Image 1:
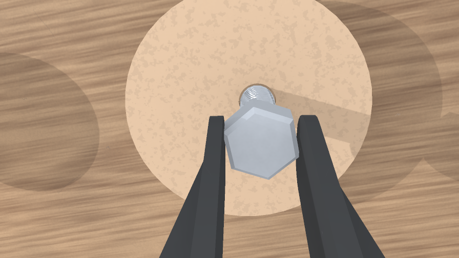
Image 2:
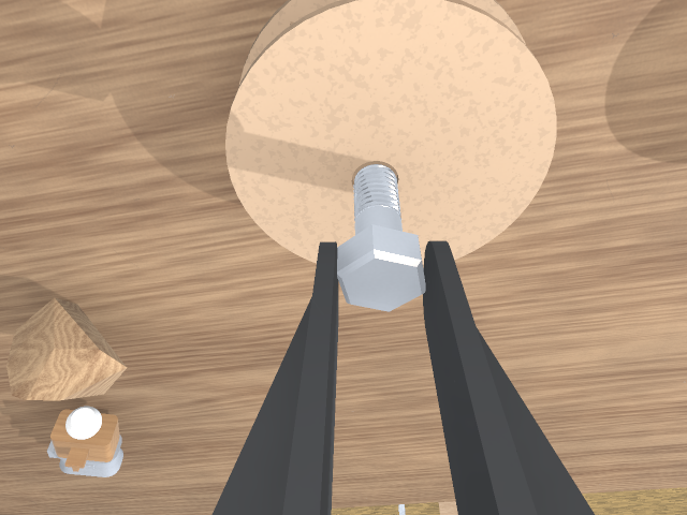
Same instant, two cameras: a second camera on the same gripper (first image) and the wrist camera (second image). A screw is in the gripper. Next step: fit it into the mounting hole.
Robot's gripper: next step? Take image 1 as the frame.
It's lined up and straight, so guide it straight in.
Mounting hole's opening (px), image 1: (257, 101)
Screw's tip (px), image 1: (257, 101)
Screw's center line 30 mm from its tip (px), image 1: (260, 134)
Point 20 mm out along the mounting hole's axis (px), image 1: (259, 121)
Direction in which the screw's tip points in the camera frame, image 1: [0.03, -0.38, 0.93]
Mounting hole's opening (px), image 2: (375, 180)
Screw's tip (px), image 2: (375, 180)
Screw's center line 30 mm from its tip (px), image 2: (380, 260)
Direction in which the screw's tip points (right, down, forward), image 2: [0.00, -0.72, 0.69]
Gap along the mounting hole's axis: 0.2 mm
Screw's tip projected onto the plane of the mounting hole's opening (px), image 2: (375, 180)
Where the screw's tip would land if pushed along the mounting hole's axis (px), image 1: (257, 101)
